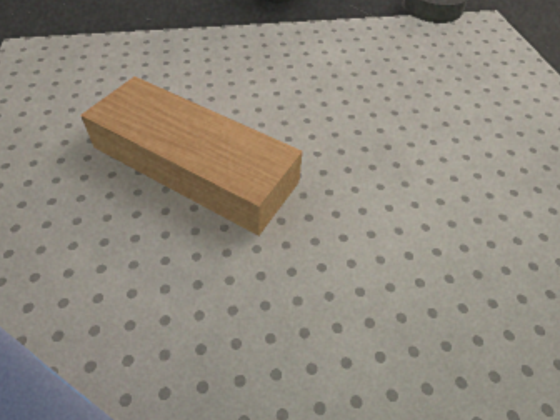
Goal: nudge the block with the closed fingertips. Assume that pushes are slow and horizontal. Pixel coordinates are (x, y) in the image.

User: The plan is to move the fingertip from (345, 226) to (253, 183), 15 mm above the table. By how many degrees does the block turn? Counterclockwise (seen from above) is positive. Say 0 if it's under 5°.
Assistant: 0
